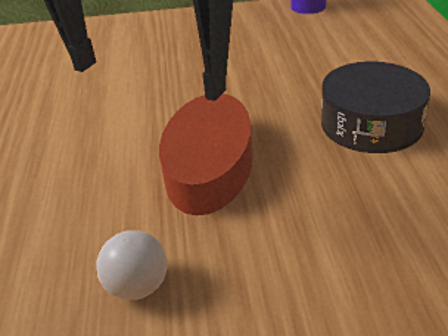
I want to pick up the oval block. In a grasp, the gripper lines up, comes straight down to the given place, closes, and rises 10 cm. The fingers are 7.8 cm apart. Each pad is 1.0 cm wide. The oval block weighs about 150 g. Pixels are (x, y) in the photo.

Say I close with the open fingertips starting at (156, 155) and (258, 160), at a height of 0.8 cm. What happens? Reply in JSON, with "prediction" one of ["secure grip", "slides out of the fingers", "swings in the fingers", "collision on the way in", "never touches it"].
{"prediction": "secure grip"}
